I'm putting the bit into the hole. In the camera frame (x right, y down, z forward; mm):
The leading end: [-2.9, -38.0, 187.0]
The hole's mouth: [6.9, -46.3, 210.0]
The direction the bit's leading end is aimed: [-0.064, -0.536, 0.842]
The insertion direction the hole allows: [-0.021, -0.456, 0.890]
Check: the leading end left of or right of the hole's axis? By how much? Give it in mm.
Left, 10.3 mm
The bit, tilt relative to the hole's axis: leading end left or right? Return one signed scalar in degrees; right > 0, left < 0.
-2
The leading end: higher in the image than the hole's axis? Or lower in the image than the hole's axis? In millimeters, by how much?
Higher, 3.1 mm
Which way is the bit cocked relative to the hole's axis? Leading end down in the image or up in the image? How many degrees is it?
Up, 5 deg
